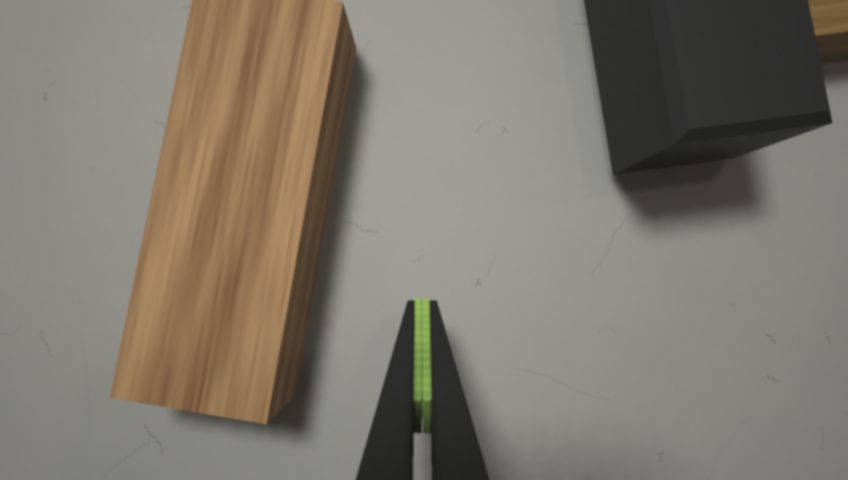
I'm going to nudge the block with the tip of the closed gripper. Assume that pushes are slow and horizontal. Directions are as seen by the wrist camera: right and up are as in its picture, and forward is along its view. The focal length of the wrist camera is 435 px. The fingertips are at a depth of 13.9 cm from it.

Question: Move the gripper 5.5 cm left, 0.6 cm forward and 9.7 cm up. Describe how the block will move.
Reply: It slides, and turns counterclockwise by about 20° (seen from above).
